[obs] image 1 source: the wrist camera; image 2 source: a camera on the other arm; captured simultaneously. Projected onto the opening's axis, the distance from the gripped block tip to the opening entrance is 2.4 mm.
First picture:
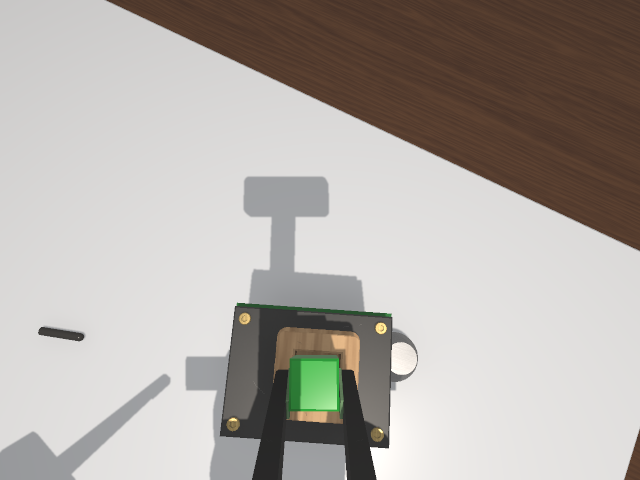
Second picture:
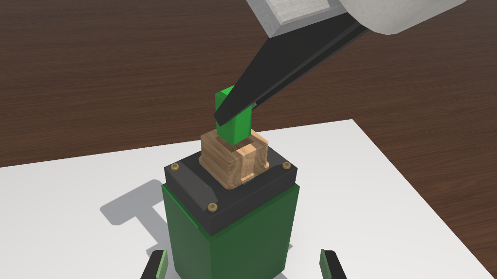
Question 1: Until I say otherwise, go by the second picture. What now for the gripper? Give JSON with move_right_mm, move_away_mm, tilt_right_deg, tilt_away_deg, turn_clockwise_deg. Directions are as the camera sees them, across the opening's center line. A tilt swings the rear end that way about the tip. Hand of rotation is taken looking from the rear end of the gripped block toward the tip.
{"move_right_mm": 0.4, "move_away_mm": -0.4, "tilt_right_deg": 1, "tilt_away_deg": 1, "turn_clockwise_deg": 4}
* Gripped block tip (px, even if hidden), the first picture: (316, 375)
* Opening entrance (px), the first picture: (316, 376)
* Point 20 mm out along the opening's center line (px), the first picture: (316, 382)
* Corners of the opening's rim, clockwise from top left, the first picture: (294, 350), (341, 353), (338, 403), (290, 399)
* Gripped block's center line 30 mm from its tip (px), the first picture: (314, 384)
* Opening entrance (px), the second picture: (234, 138)
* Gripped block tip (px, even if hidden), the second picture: (233, 135)
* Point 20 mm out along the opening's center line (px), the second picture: (234, 113)
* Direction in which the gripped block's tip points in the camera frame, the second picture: [-0.02, 0.78, 0.63]
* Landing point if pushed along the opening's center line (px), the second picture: (233, 138)
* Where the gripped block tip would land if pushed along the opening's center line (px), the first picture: (316, 375)
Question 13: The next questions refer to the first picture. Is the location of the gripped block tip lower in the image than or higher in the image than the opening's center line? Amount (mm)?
Higher, 0.5 mm
